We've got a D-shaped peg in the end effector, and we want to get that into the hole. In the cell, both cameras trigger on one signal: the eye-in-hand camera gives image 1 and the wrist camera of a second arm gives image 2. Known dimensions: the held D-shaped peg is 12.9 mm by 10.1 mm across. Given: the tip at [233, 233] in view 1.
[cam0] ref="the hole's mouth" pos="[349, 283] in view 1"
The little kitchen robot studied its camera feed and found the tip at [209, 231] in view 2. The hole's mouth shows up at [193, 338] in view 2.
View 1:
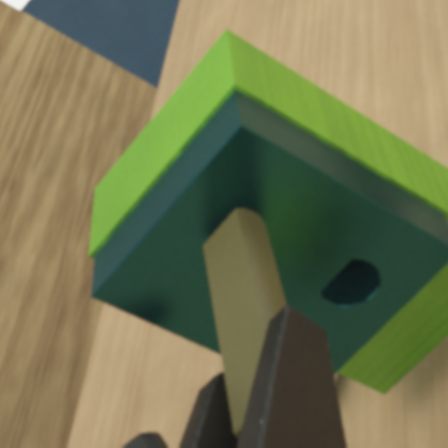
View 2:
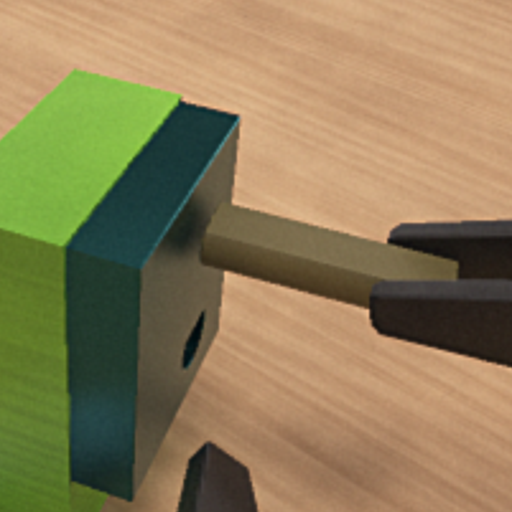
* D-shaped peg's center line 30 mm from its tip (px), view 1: [257, 346]
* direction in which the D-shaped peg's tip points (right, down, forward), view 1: [-0.21, -0.44, 0.87]
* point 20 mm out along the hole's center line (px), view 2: [286, 367]
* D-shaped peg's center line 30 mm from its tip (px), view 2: [367, 272]
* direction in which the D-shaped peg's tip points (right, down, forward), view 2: [-0.96, -0.24, 0.17]
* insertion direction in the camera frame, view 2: [-0.94, -0.25, 0.23]
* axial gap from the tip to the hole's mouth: 1.7 mm
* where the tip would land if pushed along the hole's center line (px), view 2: [201, 229]
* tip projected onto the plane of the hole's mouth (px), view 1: [233, 228]

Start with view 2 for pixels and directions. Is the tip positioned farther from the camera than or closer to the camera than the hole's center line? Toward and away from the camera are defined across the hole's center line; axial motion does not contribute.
closer

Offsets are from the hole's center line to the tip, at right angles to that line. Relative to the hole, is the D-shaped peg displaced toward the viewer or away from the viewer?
Toward the viewer

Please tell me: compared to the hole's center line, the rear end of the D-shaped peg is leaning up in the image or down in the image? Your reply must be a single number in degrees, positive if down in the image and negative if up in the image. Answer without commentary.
-1

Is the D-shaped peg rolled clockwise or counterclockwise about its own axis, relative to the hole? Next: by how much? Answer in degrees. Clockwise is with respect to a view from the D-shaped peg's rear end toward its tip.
clockwise, 2°

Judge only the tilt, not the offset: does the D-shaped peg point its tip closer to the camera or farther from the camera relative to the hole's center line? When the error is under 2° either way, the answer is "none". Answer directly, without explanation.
closer

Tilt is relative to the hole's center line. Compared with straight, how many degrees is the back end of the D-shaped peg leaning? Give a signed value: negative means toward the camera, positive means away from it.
+4°
